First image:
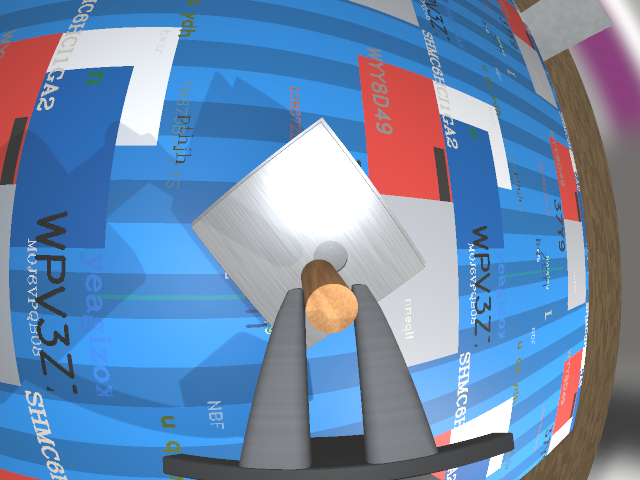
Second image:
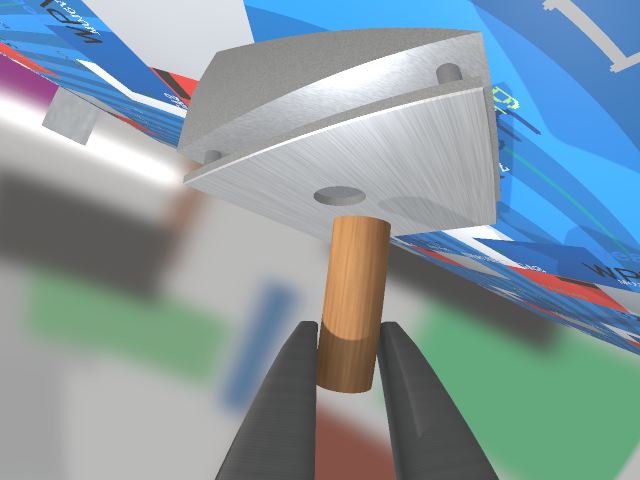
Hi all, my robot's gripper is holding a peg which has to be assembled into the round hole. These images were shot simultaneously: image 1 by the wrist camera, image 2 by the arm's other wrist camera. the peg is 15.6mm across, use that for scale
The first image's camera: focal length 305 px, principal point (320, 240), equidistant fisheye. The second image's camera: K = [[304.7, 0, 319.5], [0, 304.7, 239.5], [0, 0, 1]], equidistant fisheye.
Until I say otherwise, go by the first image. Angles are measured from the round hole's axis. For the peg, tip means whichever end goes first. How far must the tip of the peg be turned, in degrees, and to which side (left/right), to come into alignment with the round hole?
6 degrees, right
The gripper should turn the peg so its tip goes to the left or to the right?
So the tip goes to the right.
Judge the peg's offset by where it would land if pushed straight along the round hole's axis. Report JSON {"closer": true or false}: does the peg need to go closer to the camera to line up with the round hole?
{"closer": true}
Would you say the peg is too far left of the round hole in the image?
Yes
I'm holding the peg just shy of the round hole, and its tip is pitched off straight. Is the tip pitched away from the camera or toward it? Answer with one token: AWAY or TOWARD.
AWAY
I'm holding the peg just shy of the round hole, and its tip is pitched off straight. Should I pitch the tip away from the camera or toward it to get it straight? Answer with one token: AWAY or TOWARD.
TOWARD
